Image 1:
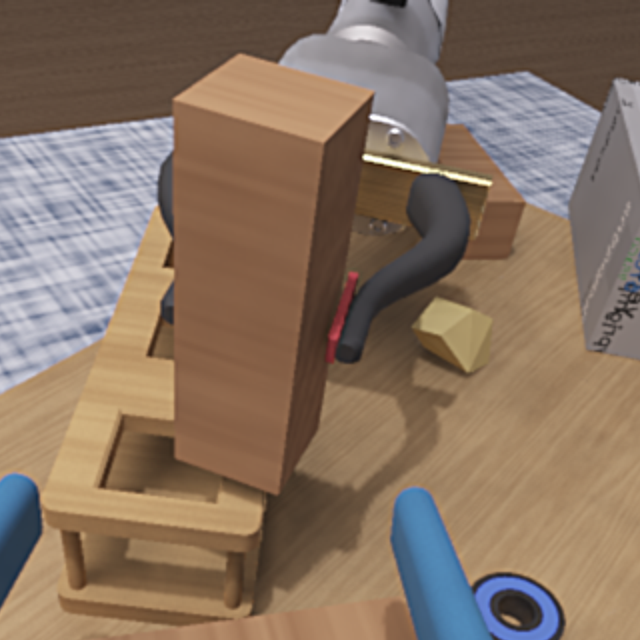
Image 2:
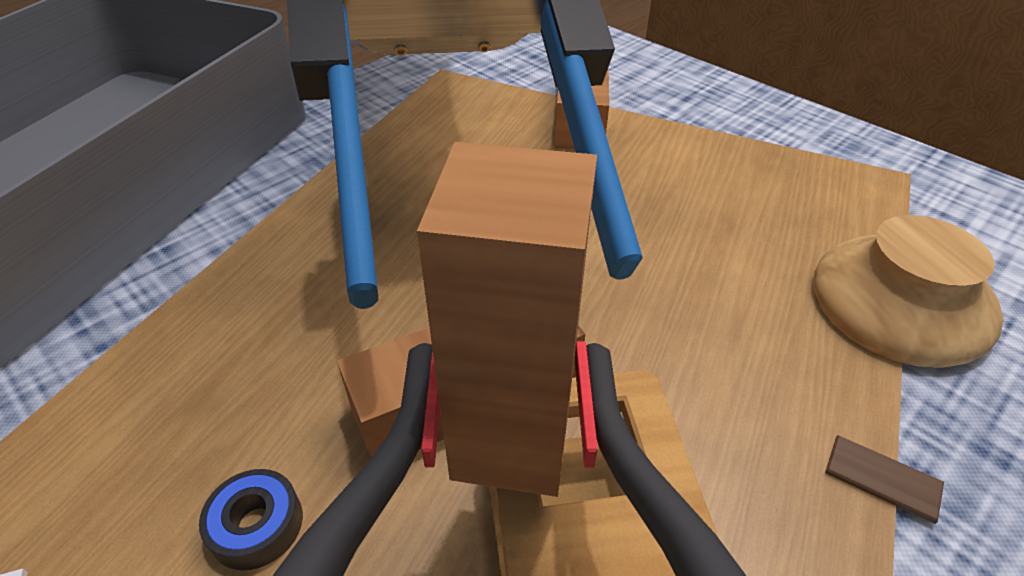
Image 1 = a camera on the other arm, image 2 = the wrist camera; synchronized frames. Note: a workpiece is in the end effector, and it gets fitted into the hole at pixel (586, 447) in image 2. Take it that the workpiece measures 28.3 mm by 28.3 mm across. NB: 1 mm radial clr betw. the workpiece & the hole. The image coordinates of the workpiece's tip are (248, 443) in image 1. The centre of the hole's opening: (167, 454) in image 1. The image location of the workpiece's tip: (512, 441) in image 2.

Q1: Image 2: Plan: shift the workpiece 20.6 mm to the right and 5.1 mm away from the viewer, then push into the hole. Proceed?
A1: Not yet. Twist the workpiece 18 degrees anticlockwise, as seen from its top. Then make that move, and slide it straight in.
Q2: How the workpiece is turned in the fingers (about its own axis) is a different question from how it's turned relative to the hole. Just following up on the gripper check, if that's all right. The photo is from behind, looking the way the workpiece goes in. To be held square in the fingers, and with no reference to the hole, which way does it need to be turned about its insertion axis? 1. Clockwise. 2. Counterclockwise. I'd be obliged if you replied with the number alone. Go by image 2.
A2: 2
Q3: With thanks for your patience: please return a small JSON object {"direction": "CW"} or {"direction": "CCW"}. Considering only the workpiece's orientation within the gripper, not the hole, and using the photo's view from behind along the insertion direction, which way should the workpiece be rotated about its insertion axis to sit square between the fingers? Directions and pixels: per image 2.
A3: {"direction": "CCW"}
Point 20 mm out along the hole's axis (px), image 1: (166, 393)
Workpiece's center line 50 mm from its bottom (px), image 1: (264, 264)
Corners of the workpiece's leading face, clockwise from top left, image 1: (222, 396), (318, 429), (278, 495), (174, 458)
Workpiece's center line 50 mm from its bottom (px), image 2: (512, 315)
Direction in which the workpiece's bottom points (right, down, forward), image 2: [0.00, 0.71, 0.70]
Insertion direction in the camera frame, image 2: [0.00, 0.71, 0.70]
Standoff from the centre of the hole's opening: 7.6 mm
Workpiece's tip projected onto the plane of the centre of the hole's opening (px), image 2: (512, 456)
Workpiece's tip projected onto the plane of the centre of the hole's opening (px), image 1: (246, 465)
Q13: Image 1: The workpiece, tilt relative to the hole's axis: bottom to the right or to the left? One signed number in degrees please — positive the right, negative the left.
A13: 0
